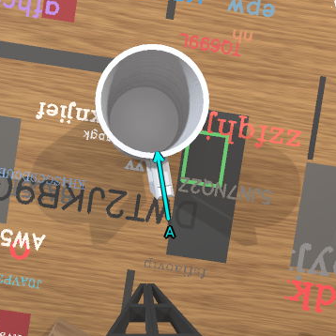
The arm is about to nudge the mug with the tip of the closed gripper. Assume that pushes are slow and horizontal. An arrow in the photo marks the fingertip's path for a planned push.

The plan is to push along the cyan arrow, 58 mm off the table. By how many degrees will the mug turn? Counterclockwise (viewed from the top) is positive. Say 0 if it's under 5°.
0
